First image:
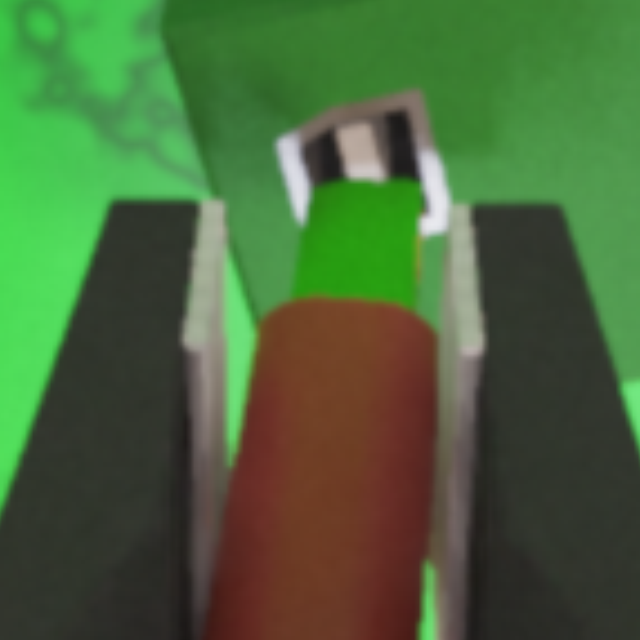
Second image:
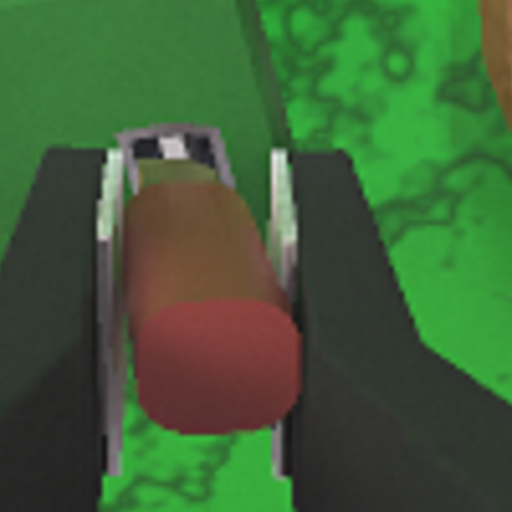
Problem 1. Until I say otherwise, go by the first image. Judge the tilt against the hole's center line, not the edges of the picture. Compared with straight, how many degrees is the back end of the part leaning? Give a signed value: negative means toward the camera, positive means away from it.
+11.9°
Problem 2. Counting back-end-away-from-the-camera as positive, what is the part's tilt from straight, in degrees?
11.9 degrees
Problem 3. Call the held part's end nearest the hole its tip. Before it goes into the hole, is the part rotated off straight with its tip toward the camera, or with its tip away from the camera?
It's rotated with its tip toward the camera.
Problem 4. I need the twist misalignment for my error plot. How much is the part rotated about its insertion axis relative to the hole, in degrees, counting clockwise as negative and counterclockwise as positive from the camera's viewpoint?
-14.2°
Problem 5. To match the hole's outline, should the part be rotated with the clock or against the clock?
against
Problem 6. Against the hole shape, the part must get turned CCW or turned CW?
CCW
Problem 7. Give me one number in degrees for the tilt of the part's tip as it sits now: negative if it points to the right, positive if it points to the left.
-5.1°
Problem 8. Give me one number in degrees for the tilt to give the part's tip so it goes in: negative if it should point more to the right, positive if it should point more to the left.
+5.1°
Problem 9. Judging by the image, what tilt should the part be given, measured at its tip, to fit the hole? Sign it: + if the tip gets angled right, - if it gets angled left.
-5.1°
